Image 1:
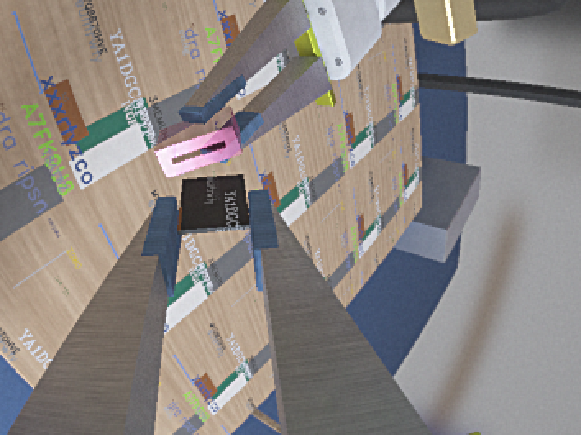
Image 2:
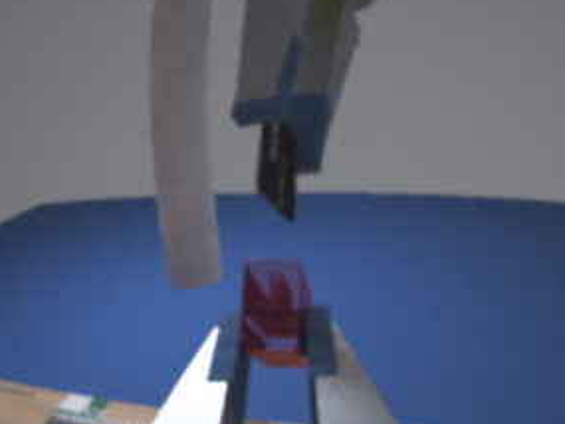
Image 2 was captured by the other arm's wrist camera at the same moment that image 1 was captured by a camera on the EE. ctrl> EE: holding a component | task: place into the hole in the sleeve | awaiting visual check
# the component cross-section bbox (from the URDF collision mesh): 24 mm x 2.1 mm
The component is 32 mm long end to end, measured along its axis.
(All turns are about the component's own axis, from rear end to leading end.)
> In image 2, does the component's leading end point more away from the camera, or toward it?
Toward
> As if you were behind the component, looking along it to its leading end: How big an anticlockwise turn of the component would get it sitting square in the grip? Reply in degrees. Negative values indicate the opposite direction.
0
